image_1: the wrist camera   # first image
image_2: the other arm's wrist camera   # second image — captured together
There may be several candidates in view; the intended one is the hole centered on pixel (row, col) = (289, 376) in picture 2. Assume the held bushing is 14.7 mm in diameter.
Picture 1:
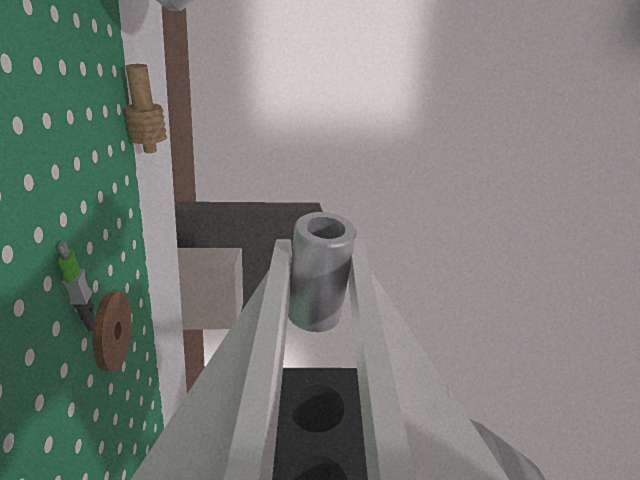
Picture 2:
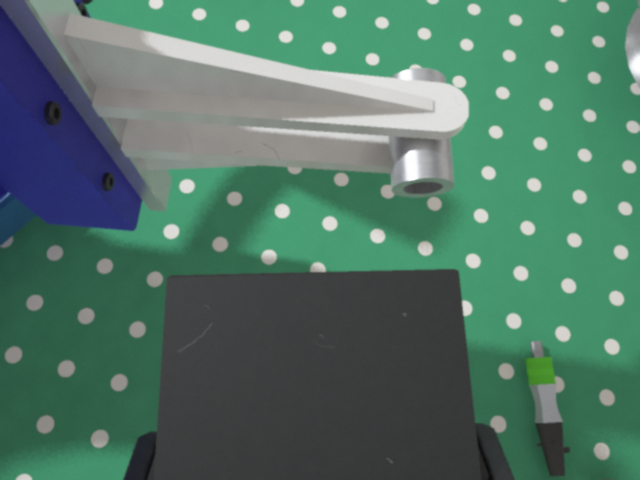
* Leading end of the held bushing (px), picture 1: (314, 312)
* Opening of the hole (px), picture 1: (317, 407)
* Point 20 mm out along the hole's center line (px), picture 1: (317, 359)
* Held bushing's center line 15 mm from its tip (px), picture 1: (320, 268)
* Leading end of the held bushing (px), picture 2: (422, 188)
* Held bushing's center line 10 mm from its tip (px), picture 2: (420, 148)
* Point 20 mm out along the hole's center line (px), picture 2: (371, 205)
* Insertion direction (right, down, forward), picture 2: [0.02, 0.94, -0.33]
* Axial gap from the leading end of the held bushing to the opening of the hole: 2.46 cm
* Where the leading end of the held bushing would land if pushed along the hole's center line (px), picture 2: (431, 289)
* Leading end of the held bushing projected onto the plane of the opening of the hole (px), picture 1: (314, 371)
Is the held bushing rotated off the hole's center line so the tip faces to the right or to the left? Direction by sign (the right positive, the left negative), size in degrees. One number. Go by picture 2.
-1
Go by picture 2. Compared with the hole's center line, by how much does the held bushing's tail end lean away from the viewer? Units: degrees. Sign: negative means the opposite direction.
-6
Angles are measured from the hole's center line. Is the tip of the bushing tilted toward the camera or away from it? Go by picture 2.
away
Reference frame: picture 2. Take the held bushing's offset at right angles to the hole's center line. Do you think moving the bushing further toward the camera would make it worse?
No
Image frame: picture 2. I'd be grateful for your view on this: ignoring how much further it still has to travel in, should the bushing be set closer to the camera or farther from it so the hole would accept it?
closer
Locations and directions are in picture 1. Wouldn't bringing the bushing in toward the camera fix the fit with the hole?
Yes
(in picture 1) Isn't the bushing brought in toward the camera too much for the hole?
No
